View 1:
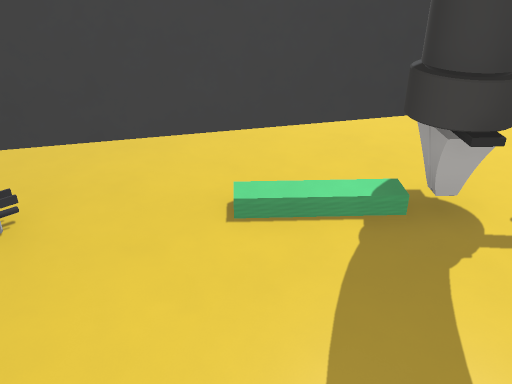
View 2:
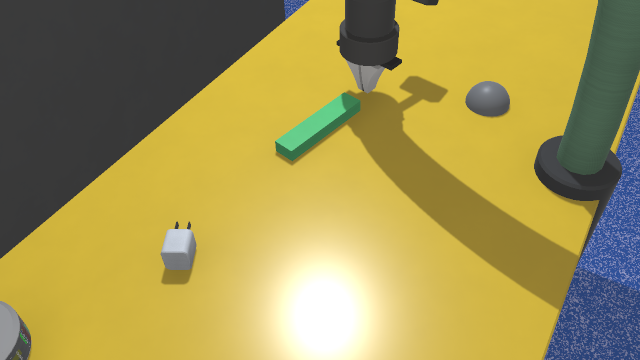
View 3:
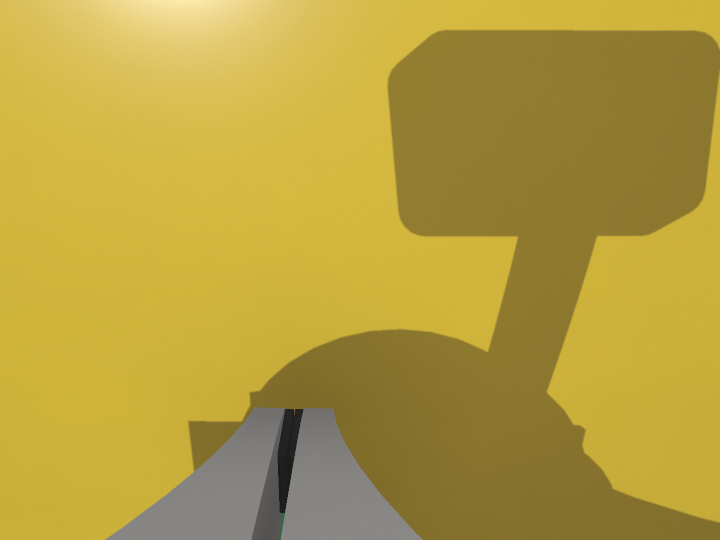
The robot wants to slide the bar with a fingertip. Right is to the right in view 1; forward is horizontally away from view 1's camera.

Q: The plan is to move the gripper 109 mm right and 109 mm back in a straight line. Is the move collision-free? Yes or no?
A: No
